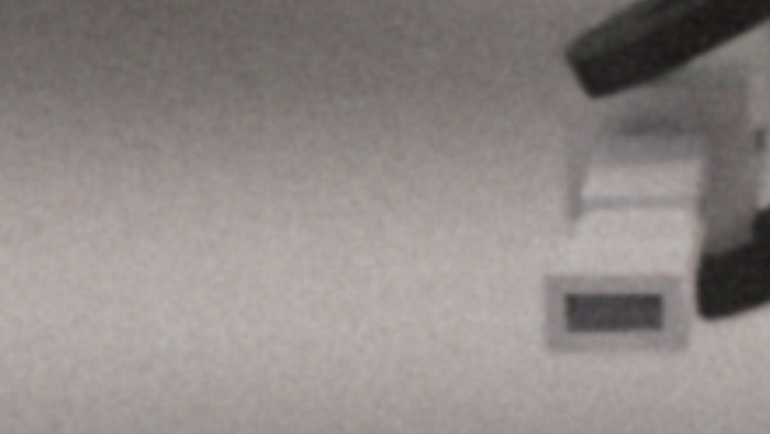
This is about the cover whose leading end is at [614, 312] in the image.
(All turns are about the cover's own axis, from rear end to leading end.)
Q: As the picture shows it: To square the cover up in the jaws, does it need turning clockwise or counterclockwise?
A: counterclockwise
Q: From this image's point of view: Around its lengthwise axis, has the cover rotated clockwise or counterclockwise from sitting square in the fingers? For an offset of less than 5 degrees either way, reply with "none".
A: clockwise
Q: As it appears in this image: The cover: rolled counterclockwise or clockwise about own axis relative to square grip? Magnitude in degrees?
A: 24.2 degrees clockwise
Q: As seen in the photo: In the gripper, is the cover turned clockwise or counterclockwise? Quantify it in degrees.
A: 24.2 degrees clockwise
